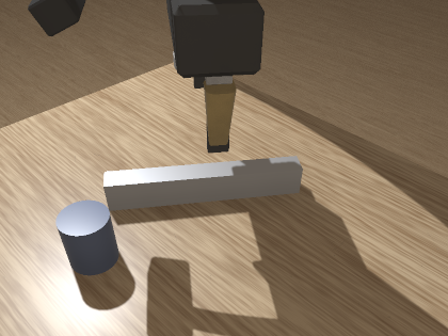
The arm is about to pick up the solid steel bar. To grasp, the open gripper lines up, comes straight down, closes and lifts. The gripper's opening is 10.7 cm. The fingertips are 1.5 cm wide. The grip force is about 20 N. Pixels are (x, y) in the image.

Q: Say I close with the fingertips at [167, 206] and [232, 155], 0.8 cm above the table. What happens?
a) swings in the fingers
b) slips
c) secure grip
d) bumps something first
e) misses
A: a
